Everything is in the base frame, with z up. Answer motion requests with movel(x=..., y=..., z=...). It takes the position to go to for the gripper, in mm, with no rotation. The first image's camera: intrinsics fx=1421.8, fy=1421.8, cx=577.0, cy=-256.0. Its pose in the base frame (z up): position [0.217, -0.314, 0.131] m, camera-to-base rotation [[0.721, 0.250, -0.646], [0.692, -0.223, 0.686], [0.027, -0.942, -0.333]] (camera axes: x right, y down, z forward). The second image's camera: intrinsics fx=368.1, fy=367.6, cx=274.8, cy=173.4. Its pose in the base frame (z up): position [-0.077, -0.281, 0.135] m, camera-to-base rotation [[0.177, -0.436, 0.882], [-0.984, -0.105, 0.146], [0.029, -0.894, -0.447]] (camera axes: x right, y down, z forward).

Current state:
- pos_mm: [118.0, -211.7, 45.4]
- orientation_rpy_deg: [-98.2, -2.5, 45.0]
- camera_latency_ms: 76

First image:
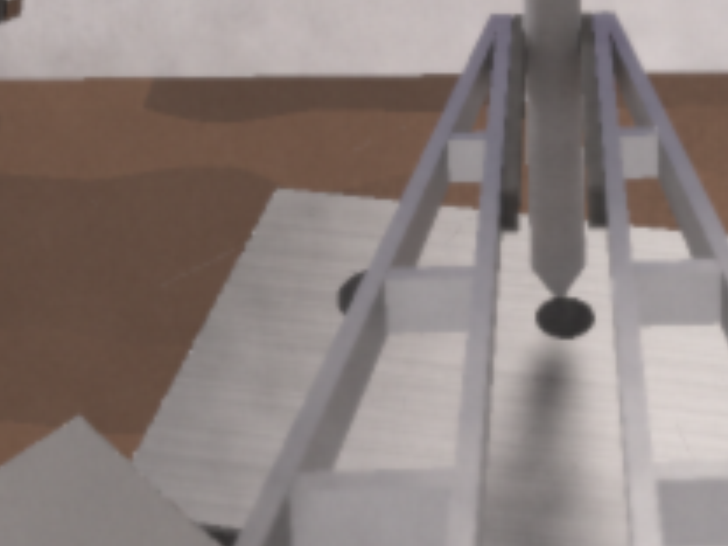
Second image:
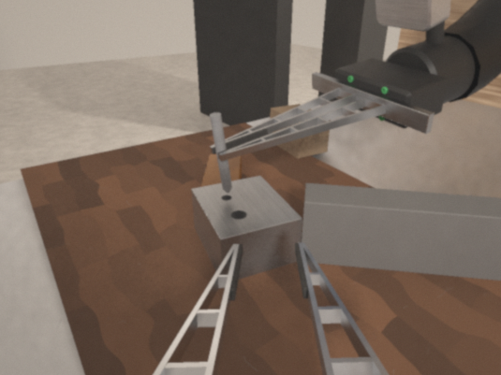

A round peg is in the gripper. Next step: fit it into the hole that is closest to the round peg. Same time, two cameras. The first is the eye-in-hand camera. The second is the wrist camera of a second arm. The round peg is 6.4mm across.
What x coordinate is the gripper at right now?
118.0

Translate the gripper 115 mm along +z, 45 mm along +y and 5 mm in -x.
movel(x=113.0, y=-166.7, z=160.4)
